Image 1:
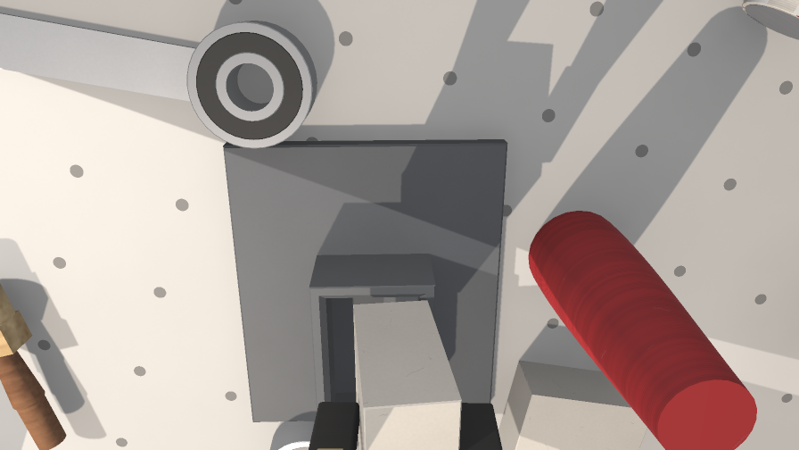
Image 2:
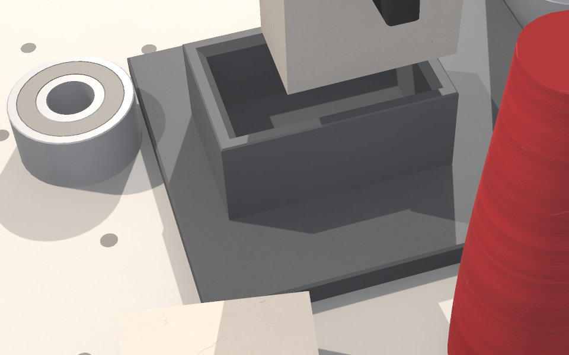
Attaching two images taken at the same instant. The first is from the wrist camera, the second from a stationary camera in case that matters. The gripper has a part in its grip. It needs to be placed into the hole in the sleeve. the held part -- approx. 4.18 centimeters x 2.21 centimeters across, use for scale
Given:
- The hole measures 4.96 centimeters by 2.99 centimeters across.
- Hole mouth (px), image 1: x=374, y=367
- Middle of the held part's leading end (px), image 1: x=390, y=361
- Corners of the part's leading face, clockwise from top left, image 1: x=353, y=304, x=427, y=299, x=425, y=414, x=356, y=419
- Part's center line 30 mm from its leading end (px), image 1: x=403, y=427
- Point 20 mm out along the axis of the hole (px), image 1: x=373, y=406
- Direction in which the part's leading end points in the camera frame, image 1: [-0.12, -0.36, 0.93]
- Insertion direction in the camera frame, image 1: [-0.04, -0.35, 0.94]
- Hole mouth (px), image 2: x=316, y=67
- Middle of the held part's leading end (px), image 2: x=357, y=42
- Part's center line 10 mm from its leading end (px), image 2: x=358, y=12
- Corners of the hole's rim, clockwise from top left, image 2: x=205, y=51, x=390, y=9, x=432, y=84, x=235, y=131
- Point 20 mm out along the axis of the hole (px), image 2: x=314, y=4
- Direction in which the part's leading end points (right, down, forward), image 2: [0.03, 0.61, 0.79]
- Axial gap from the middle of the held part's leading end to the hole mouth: 10.2 mm
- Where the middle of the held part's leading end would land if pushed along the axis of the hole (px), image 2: x=357, y=73
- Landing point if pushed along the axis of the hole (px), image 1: x=390, y=343

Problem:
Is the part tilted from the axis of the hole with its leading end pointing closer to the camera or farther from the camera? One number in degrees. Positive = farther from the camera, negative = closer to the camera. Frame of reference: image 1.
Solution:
-1

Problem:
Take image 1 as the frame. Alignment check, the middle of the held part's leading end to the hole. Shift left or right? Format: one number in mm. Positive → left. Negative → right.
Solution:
5.4

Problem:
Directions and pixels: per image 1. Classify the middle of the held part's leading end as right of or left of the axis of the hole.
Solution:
Right

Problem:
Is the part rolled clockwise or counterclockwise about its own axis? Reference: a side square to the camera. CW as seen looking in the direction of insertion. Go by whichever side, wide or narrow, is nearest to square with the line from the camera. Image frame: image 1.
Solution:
Clockwise

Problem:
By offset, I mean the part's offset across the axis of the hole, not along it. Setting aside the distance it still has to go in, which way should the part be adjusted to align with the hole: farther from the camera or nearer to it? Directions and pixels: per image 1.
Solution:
Farther

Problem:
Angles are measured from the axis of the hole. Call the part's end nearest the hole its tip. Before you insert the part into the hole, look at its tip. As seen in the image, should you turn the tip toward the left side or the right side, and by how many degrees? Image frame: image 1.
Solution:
The right side, 5 degrees

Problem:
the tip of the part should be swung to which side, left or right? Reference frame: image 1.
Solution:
right

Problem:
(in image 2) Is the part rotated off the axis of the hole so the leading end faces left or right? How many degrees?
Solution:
Left, 1°

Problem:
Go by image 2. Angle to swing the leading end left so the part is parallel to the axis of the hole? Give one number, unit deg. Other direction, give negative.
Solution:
-1

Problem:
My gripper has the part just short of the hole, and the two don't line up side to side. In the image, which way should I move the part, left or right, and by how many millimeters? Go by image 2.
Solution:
Left, 10.1 mm

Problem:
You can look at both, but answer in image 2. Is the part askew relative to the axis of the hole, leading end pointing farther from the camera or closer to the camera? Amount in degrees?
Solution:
Farther, 5°

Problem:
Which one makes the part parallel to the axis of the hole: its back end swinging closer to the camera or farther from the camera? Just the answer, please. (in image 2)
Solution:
Farther
